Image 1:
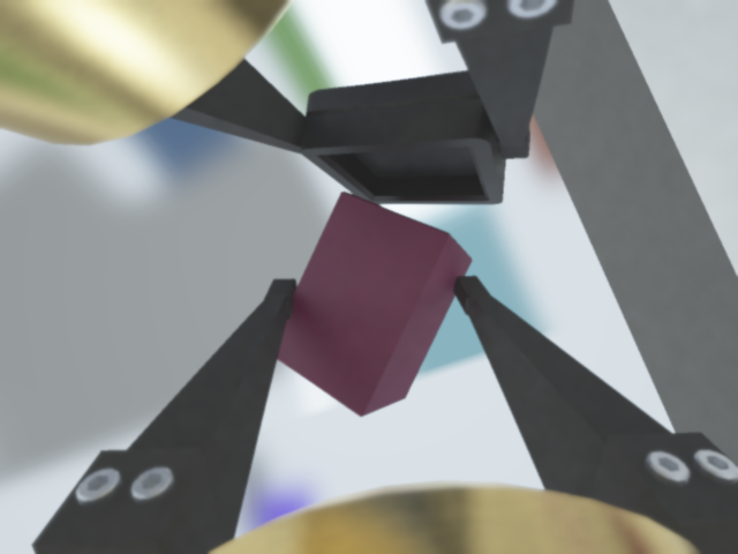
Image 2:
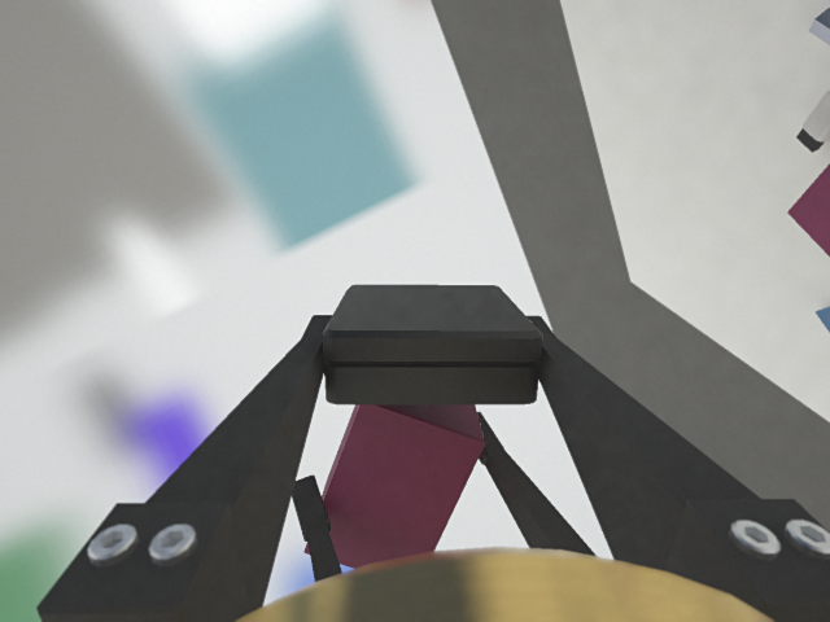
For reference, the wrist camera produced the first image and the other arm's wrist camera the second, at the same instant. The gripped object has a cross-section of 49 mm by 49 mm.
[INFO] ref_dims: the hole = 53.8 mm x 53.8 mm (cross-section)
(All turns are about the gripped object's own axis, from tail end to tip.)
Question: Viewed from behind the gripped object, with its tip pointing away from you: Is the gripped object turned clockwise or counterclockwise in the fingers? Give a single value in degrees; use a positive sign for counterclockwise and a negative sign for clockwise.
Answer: +29

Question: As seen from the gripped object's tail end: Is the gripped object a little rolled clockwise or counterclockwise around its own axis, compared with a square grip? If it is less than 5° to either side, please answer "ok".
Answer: counterclockwise

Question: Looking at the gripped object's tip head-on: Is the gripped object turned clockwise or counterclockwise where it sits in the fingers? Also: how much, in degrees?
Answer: clockwise, 29°

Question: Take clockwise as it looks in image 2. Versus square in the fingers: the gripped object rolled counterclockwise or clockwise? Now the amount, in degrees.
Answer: clockwise, 29°
